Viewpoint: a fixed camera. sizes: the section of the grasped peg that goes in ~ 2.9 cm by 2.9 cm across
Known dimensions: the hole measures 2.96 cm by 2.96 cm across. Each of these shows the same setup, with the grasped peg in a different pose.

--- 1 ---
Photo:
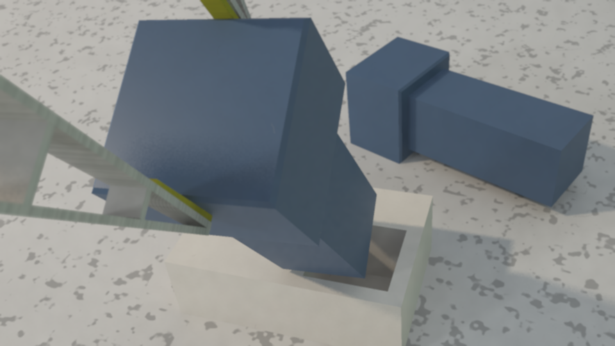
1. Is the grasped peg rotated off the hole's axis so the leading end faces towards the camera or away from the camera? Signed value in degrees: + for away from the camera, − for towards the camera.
30

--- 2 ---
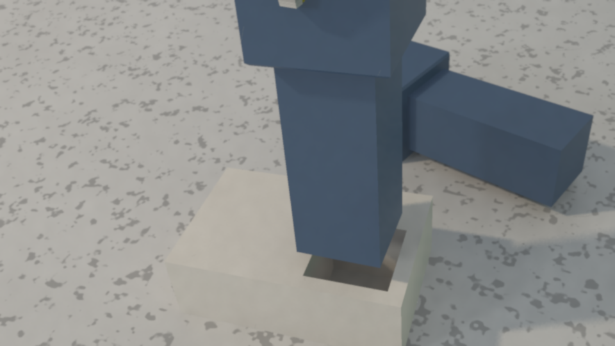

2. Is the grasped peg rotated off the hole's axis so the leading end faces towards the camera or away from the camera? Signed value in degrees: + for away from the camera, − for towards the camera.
-3

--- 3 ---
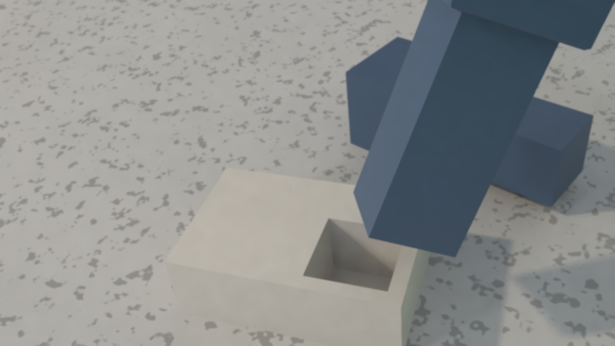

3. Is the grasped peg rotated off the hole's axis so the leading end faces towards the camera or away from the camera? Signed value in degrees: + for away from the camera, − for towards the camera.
-16

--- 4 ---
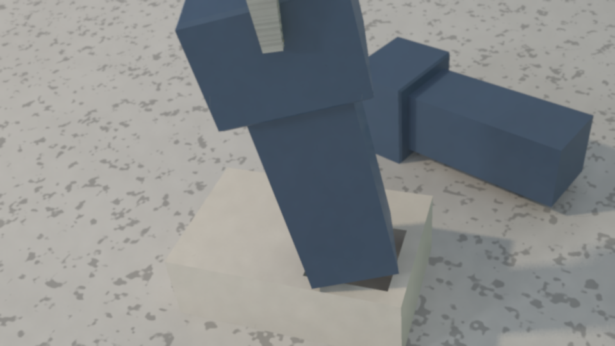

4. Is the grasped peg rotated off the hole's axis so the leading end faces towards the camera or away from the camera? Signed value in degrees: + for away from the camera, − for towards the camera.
1

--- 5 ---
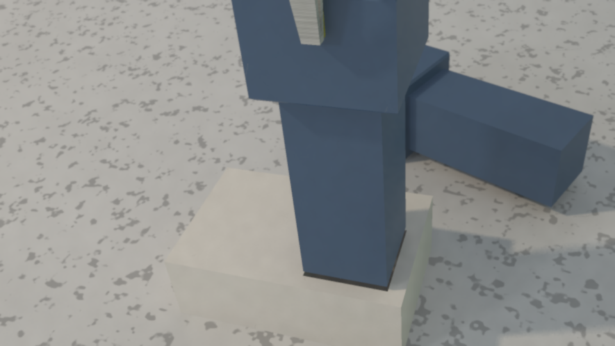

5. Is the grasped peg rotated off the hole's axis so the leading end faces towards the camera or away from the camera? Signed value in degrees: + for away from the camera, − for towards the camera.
0

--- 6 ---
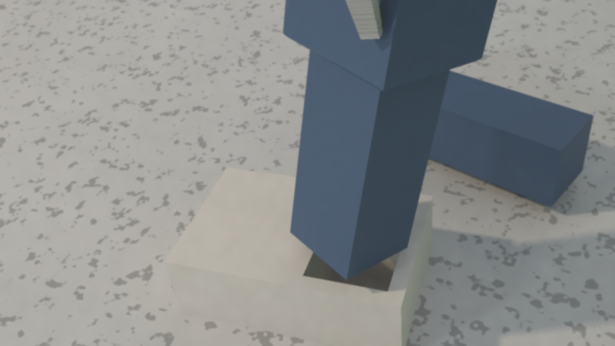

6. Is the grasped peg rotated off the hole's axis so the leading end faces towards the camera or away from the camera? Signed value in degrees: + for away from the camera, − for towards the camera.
-5

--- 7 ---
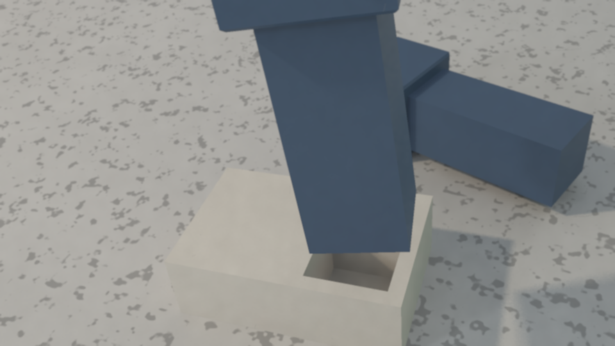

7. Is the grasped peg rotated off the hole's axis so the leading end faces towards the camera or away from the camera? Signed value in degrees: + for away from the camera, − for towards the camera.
-5
